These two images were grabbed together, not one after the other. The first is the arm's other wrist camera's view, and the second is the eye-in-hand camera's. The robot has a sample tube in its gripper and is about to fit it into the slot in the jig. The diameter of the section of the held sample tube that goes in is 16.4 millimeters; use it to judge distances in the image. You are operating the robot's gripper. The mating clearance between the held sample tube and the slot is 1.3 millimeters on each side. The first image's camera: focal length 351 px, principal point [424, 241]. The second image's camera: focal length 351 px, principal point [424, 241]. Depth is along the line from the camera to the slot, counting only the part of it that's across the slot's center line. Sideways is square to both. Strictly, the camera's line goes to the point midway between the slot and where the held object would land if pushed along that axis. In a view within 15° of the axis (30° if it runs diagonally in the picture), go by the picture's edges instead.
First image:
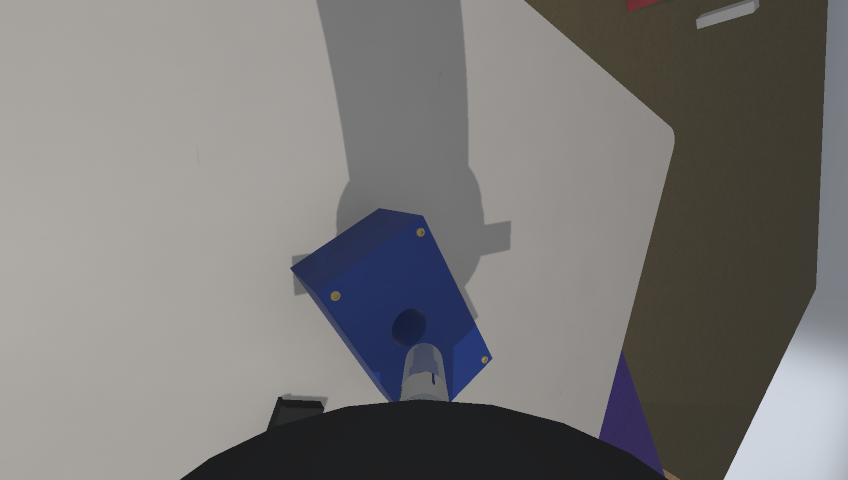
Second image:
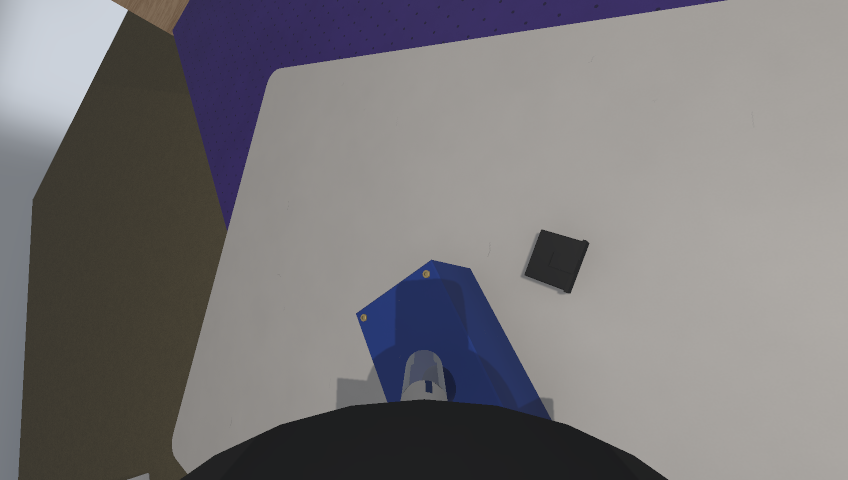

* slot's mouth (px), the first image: [409, 327]
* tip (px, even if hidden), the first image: [424, 360]
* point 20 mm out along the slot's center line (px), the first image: [433, 344]
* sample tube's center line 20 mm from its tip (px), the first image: [424, 378]
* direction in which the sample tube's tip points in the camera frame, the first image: [0.00, 0.00, 1.00]
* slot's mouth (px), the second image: [438, 386]
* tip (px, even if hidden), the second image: [424, 367]
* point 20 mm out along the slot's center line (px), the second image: [414, 394]
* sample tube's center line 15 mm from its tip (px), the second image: [424, 380]
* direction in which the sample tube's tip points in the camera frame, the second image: [0.00, 0.00, 1.00]
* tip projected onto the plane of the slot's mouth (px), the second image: [439, 363]
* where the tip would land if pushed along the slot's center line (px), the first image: [408, 348]

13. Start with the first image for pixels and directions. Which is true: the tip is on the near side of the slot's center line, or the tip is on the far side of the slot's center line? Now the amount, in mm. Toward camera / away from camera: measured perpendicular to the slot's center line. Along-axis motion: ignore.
far side, 6.7 mm

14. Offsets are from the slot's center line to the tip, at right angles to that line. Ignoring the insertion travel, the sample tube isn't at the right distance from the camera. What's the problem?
It's too far from the camera.

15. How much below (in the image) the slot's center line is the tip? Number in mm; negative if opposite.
7.9

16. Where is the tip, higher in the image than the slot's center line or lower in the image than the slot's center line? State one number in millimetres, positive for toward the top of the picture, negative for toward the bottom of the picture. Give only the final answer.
-7.9

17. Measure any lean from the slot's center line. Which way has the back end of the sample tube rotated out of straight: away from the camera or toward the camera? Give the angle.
Toward the camera, 31.4°

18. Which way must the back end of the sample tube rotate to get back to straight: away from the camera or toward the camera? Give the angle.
Away from the camera, 31.4°
